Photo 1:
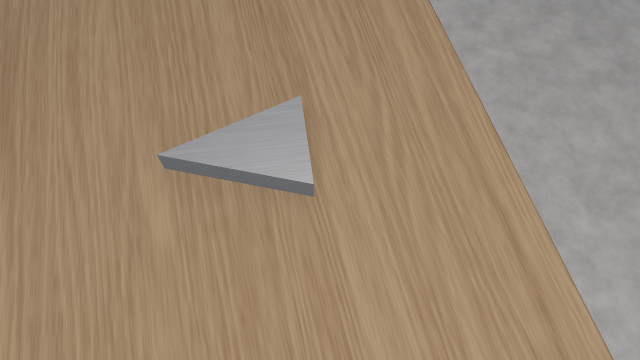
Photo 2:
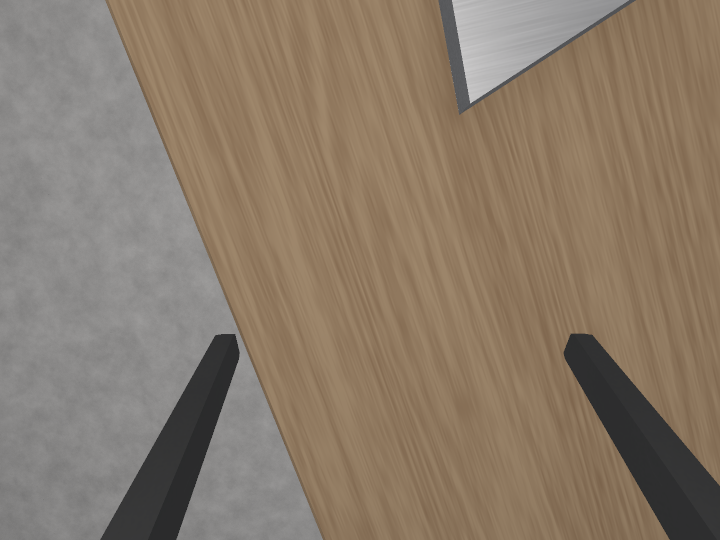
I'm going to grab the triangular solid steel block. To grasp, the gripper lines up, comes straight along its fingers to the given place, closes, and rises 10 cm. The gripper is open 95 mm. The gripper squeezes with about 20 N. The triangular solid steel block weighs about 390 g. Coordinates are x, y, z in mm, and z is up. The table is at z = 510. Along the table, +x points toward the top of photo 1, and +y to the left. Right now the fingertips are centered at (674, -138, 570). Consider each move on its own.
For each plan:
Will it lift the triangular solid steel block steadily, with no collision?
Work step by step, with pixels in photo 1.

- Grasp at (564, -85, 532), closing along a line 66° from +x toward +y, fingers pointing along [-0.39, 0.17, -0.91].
Open fingertips: (201, 109) and (342, 163)
Their height above the table: 22 mm
Way in: clear.
Between the pads: nothing. They close 4 mm short of it.
Answer: No

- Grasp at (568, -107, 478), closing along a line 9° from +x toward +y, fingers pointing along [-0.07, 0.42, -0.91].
Open fingertips: (298, 119) and (319, 236)
Their height above the table: -32 mm
Way in: a finger hits the table at (350, 211).
Answer: No
